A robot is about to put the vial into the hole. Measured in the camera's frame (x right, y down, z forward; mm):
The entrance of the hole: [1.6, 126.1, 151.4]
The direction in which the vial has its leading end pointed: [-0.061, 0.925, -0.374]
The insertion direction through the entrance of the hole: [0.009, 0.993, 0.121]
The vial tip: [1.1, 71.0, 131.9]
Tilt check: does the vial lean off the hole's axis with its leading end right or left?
left

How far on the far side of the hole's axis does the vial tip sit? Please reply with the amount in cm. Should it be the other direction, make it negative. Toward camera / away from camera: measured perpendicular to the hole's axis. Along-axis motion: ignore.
-1.3

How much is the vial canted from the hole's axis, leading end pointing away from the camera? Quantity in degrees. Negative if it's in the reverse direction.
-29.0
